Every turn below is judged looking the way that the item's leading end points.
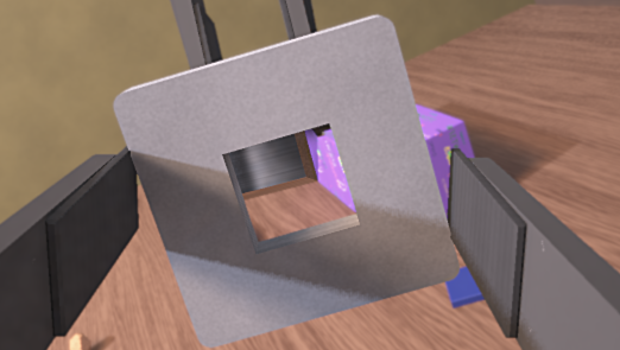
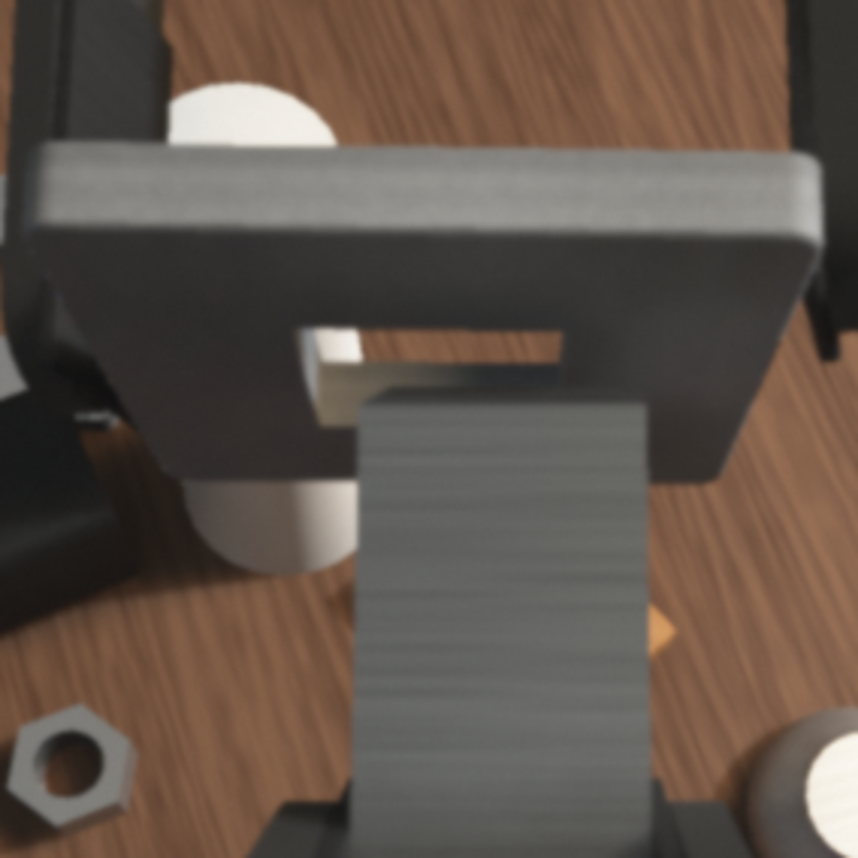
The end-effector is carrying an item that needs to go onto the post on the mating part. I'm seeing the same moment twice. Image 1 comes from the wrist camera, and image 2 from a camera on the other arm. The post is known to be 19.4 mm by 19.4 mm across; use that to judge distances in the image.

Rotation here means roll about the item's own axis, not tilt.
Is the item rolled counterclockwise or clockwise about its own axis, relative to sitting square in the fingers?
Counterclockwise

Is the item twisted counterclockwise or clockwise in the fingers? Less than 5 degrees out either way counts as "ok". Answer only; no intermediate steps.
Counterclockwise
